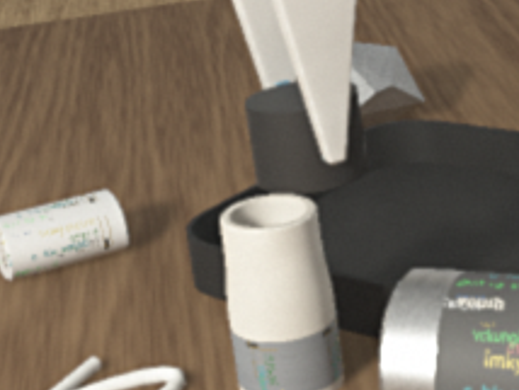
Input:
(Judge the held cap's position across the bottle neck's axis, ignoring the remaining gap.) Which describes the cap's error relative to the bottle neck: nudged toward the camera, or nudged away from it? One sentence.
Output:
It's nudged toward the camera.
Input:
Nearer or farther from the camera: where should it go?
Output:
farther
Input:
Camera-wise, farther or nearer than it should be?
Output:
Nearer
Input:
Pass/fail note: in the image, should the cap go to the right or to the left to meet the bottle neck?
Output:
To the left
